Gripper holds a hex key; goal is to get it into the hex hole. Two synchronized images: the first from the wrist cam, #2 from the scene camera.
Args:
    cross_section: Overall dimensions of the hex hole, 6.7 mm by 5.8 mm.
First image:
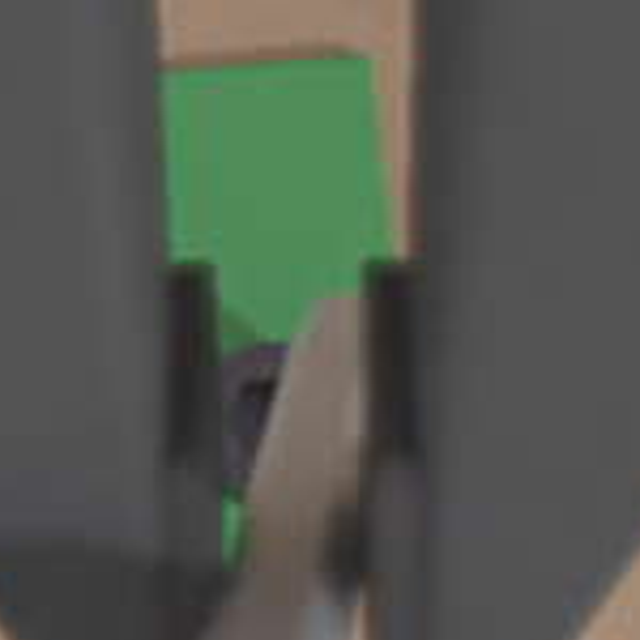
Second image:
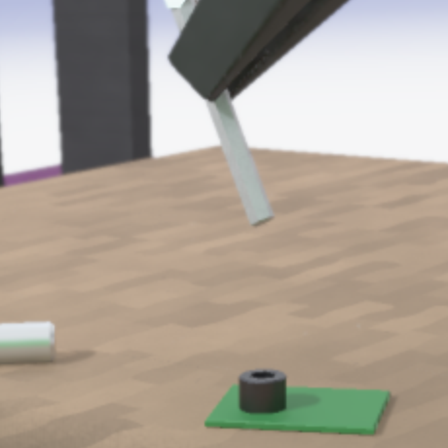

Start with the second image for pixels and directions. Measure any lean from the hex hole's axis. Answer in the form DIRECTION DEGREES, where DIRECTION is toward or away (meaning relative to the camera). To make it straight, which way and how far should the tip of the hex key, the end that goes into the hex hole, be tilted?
away 19.5
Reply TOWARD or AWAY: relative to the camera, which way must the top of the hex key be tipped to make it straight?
TOWARD
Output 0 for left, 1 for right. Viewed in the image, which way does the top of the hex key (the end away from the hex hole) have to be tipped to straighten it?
1
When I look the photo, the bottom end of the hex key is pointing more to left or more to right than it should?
right
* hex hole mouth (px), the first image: [272, 419]
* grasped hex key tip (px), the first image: [346, 336]
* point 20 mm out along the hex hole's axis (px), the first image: [308, 379]
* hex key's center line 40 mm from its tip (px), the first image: [285, 608]
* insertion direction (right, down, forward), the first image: [-0.09, 0.13, 0.99]
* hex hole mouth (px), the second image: [262, 375]
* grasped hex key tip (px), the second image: [263, 222]
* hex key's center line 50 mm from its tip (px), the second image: [186, 14]
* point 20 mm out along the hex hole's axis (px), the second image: [262, 291]
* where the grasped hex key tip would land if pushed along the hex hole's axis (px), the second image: [263, 375]
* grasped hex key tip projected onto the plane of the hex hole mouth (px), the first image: [273, 417]
